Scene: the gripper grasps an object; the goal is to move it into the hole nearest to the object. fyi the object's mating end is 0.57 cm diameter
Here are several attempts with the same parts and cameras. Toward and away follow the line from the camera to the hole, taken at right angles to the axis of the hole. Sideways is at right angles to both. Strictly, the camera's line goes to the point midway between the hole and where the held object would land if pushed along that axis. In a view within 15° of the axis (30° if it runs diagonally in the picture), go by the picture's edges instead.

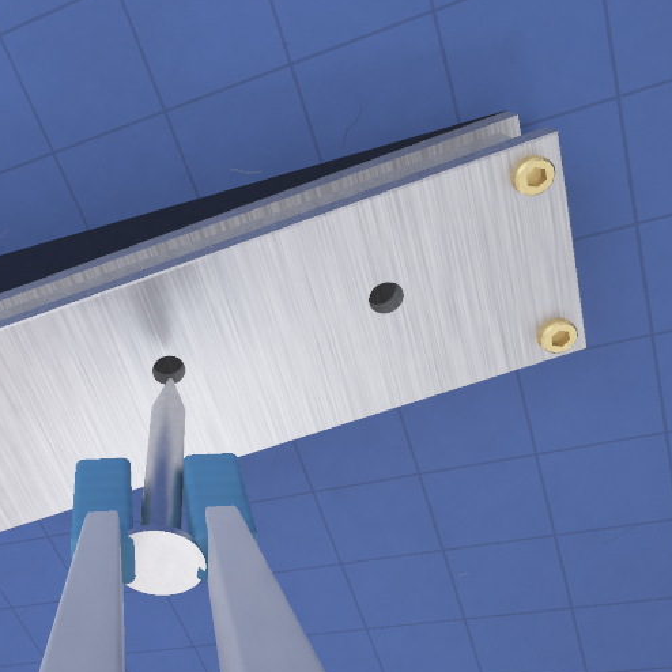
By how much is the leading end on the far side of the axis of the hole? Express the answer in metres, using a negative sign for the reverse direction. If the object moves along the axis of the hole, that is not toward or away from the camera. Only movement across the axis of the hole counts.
-0.001
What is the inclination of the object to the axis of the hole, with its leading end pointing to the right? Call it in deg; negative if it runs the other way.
+7.5
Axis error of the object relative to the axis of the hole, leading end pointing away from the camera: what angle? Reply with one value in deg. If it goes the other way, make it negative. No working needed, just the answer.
-5.7
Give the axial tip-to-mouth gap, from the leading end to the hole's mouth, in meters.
0.005

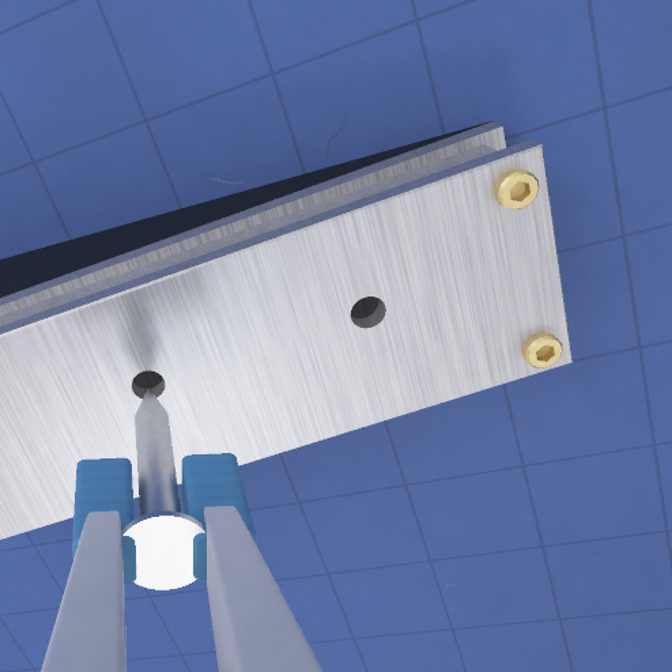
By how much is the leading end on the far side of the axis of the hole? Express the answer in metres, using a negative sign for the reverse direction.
0.000
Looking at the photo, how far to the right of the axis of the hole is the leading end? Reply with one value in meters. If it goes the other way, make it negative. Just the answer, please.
0.000
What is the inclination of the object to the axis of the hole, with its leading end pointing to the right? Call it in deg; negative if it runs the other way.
0.0
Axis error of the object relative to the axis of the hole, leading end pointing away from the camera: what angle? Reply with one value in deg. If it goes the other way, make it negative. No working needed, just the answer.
0.0
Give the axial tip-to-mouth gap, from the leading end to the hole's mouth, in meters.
0.002

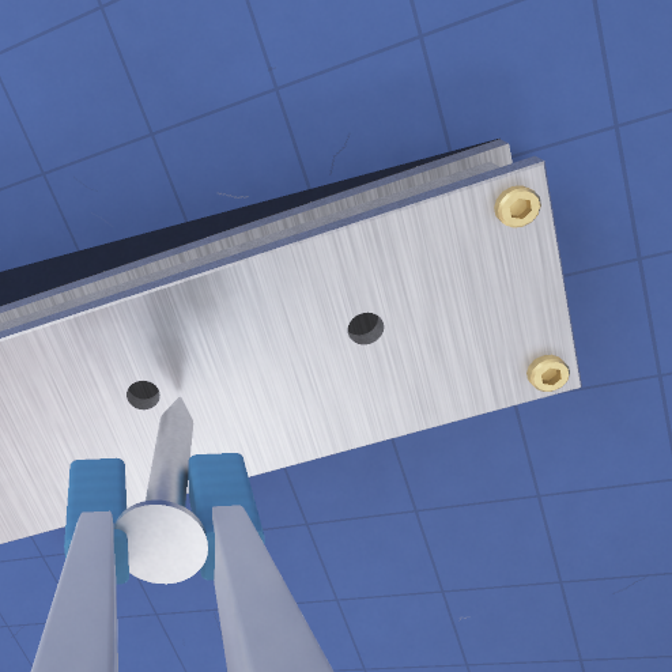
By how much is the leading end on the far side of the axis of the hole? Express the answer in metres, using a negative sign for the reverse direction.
0.000
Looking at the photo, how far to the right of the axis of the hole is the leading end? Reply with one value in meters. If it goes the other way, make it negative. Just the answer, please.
+0.007
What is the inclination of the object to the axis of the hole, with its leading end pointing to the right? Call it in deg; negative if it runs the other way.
+5.0
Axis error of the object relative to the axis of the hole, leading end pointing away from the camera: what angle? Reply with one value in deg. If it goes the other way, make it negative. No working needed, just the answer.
+2.2
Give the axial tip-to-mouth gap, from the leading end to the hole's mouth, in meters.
0.002

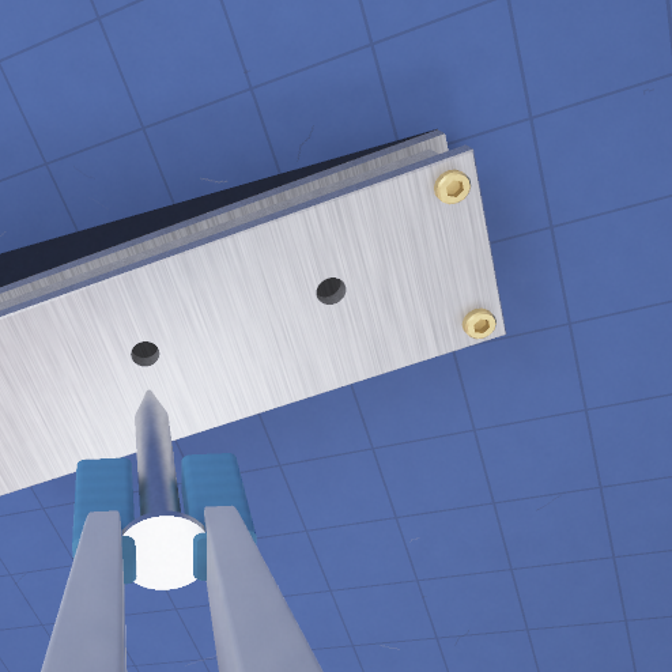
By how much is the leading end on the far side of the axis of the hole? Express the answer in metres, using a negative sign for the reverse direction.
-0.006
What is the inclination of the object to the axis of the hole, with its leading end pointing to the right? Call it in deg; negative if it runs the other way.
0.0
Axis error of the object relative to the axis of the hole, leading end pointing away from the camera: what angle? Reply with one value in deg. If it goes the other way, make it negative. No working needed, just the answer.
0.0
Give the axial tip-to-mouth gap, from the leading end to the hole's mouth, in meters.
0.025

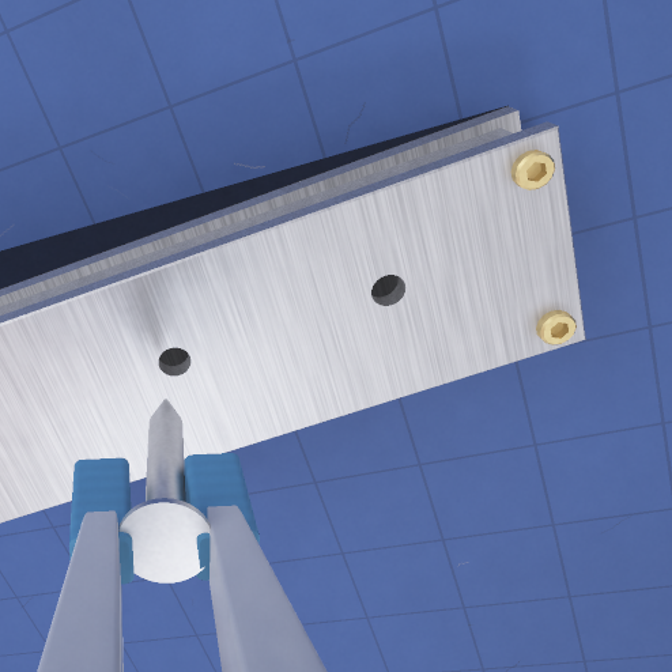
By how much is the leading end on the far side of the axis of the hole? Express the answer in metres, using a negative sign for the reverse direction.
+0.003
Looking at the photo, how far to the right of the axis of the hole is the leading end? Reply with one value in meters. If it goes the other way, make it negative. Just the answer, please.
-0.003
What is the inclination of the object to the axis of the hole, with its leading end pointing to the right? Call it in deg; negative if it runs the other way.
+3.5
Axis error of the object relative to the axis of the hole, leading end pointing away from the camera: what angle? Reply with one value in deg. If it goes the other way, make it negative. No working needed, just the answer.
+5.7
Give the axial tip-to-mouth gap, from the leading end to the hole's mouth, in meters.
0.008

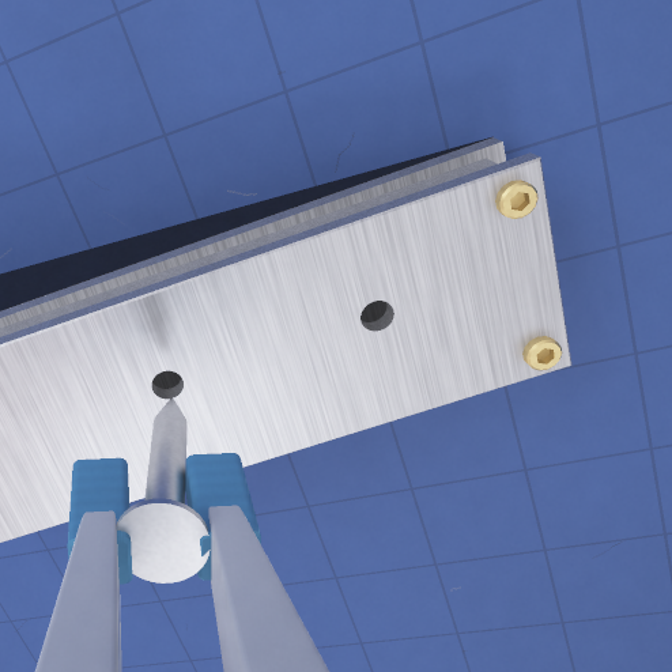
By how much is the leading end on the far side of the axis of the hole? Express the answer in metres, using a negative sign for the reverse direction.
-0.001
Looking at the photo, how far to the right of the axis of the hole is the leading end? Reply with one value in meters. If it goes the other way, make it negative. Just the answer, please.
0.000
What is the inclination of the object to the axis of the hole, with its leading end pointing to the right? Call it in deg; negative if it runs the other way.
+6.0
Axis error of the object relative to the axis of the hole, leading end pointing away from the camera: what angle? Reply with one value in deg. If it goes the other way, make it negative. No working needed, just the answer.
+3.9
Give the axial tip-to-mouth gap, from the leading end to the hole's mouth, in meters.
0.008

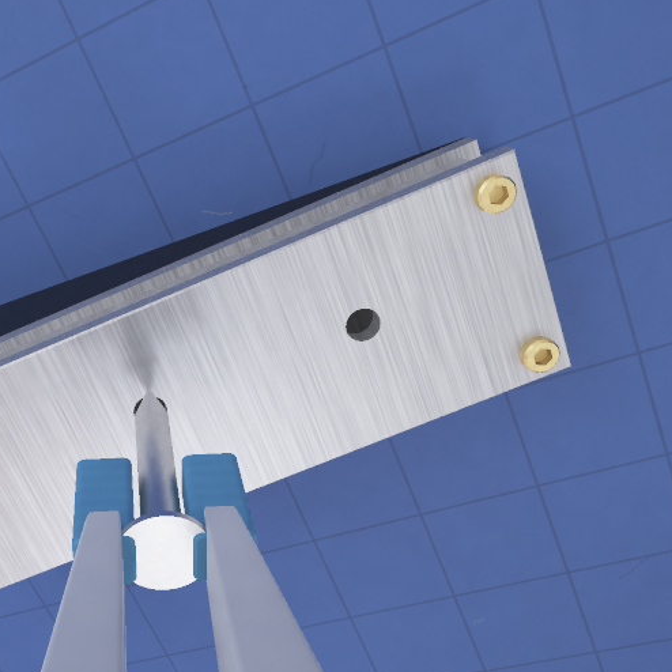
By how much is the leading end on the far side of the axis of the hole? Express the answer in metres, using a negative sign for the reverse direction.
-0.004
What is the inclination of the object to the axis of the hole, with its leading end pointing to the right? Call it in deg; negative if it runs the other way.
+1.8
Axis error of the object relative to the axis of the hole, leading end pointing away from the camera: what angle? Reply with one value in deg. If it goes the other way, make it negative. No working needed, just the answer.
-6.4
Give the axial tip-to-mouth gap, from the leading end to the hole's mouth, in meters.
0.000

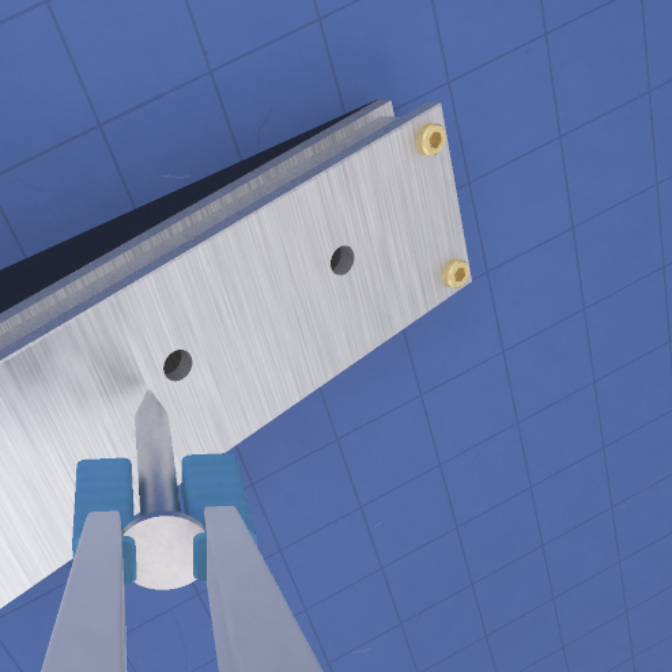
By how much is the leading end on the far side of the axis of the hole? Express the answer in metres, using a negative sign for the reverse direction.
-0.003
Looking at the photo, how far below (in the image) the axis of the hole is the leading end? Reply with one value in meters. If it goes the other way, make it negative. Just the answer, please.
+0.007
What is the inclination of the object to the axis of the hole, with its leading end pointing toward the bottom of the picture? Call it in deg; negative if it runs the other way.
-22.6
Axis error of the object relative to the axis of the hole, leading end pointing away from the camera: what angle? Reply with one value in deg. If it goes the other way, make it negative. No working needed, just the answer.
+14.8
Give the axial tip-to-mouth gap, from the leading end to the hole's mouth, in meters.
0.002
